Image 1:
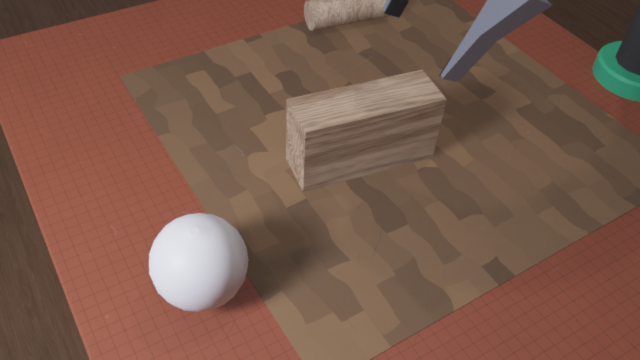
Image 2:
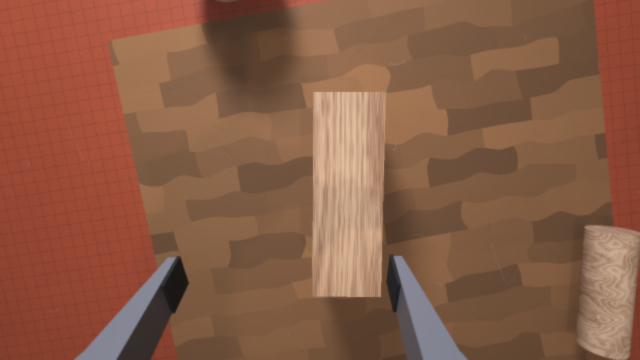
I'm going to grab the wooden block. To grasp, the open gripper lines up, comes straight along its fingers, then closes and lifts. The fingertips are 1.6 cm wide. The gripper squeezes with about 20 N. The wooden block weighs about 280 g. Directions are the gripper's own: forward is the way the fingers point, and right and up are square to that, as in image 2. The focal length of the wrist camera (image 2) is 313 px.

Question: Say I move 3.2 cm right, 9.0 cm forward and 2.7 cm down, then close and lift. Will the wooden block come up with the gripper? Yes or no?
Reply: Yes

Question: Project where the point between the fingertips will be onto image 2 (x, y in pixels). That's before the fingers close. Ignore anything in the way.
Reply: (345, 202)

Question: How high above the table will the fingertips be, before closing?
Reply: 5.4 cm

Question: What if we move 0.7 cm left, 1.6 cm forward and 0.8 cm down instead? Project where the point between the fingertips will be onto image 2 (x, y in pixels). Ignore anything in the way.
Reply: (276, 256)

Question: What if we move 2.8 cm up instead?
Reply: (280, 215)

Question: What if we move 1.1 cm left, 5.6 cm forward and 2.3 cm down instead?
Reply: (280, 228)

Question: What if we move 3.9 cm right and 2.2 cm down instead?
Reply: (374, 302)
